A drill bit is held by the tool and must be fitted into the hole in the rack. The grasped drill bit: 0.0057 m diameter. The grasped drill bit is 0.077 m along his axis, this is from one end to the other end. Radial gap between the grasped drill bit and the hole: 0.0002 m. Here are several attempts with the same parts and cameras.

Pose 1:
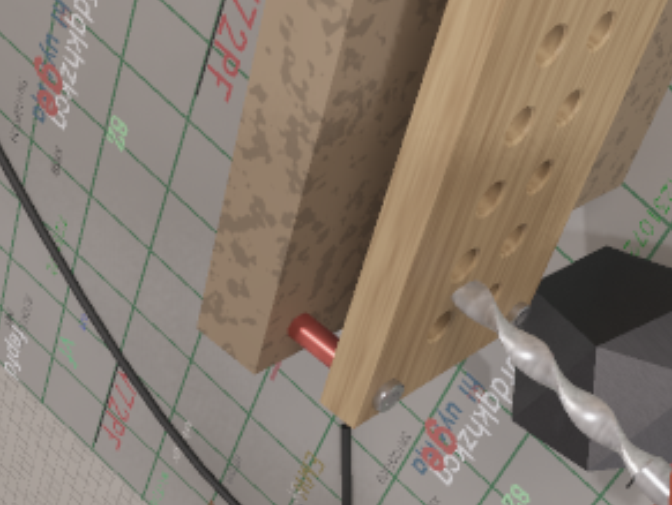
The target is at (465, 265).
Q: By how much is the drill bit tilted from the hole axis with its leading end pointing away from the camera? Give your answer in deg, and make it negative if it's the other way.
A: 7
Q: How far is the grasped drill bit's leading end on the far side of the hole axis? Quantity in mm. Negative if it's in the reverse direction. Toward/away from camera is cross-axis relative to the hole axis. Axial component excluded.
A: 0.5
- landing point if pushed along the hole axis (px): (454, 281)

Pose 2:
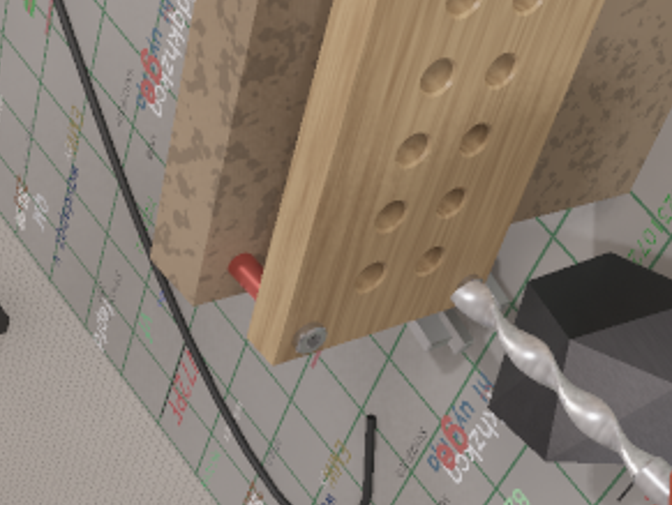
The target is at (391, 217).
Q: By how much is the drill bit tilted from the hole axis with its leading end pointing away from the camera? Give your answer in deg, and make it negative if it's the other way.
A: 0
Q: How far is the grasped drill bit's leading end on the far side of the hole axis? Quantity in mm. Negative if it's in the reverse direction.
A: 0.0
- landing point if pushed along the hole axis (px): (391, 217)

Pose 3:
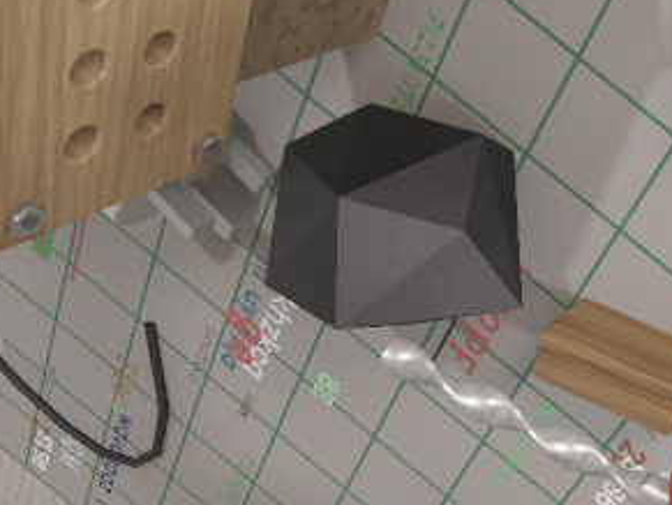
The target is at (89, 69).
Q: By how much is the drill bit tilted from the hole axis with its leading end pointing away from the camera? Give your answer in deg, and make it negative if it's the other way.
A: -4
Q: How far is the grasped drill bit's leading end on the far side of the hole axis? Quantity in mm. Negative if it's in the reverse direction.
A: 4.7
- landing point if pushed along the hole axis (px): (70, 128)

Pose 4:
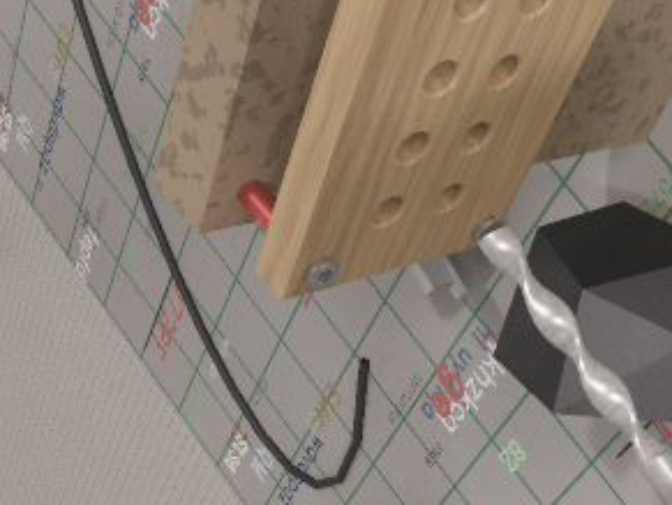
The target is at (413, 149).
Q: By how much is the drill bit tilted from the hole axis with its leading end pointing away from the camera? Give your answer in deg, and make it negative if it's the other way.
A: -7
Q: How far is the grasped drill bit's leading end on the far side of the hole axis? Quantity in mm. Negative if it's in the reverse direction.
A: -0.1
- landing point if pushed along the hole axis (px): (412, 149)

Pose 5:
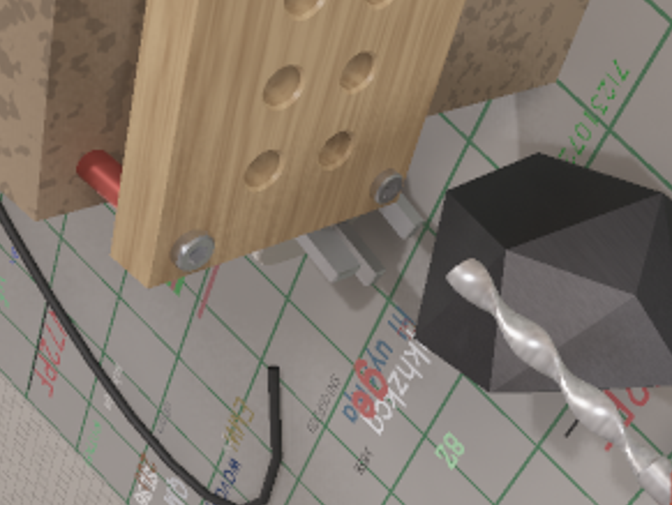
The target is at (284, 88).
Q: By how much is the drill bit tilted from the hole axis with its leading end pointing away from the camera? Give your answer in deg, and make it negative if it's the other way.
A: -3
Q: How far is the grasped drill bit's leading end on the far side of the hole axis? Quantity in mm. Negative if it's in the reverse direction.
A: 29.2
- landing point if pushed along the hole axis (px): (356, 183)

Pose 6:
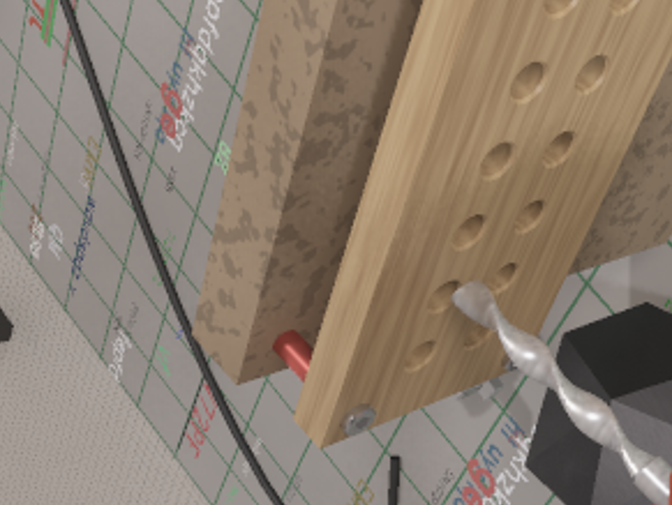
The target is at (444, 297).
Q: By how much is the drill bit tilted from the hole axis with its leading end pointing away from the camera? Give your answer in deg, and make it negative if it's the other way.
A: 0
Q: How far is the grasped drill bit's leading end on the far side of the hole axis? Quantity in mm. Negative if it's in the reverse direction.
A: 0.7
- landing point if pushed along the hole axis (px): (460, 284)

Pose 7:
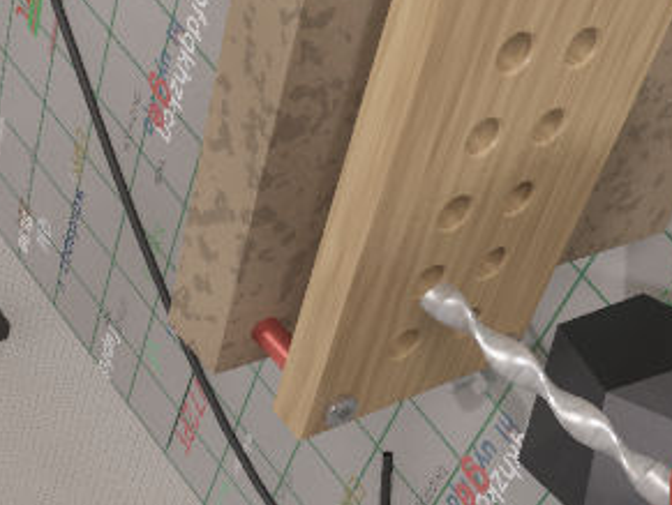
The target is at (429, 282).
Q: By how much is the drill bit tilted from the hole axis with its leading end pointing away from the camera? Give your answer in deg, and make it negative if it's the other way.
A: -11
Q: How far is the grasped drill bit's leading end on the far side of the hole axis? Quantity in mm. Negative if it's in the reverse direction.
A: -1.6
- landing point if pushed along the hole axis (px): (422, 281)

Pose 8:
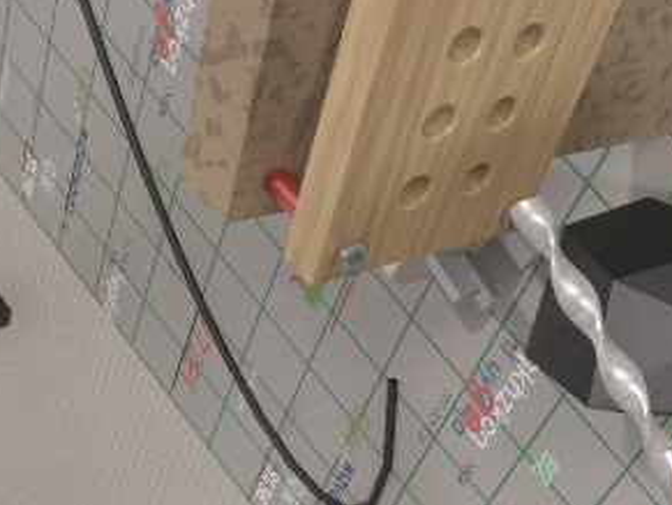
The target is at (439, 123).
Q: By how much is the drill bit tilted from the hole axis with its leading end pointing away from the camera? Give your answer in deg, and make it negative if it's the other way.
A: -13
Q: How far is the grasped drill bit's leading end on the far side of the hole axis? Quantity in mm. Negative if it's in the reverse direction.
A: 0.0
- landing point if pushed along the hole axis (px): (439, 123)
